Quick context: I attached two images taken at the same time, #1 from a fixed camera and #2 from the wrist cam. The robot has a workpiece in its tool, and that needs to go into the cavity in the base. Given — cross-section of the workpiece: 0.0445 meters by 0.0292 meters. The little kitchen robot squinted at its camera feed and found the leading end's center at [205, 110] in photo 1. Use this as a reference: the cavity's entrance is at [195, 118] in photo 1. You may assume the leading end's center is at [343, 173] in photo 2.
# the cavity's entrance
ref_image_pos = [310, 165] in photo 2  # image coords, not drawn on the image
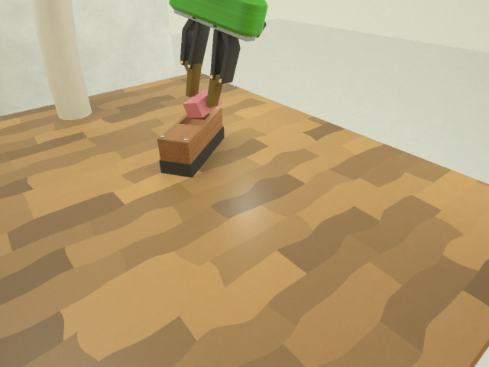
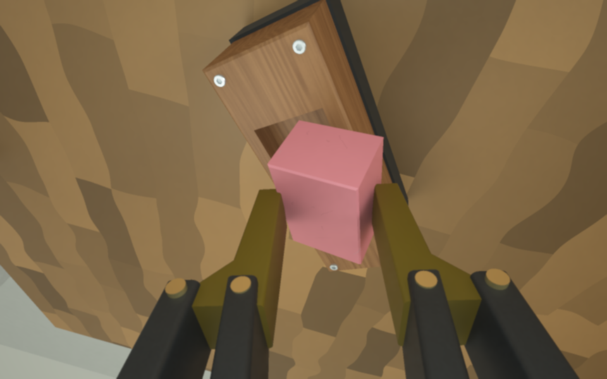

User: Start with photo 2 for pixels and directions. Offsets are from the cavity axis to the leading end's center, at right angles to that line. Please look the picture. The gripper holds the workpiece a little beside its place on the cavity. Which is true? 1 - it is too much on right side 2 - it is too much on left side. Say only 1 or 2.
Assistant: 1

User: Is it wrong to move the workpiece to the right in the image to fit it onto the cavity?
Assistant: Yes

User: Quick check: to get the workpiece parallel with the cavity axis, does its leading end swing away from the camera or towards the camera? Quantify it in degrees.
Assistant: Away, 14 deg

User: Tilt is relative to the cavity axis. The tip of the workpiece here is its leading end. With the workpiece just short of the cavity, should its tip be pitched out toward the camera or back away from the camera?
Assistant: Back away from the camera

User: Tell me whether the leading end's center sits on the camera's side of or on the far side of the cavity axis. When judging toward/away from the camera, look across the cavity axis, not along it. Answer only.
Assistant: Camera's side

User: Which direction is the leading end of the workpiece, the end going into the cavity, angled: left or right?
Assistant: right

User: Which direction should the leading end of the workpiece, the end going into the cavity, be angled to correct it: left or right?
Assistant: left

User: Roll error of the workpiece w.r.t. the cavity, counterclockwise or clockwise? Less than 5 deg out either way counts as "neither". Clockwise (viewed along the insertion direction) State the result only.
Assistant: Clockwise

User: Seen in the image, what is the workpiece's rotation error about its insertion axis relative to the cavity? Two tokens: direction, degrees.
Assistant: clockwise 20
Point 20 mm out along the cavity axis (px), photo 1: [193, 105]
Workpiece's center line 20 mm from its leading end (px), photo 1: [200, 97]
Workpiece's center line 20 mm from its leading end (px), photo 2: [321, 214]
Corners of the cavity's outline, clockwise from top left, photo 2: [253, 130], [322, 108], [362, 197], [301, 209]
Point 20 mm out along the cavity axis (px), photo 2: [300, 196]
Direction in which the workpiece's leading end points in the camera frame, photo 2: [0.44, -0.73, 0.52]
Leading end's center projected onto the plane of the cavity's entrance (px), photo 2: [347, 153]
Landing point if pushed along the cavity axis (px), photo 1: [206, 119]

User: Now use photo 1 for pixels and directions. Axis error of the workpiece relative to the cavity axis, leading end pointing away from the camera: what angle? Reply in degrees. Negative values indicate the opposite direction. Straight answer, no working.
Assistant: -4
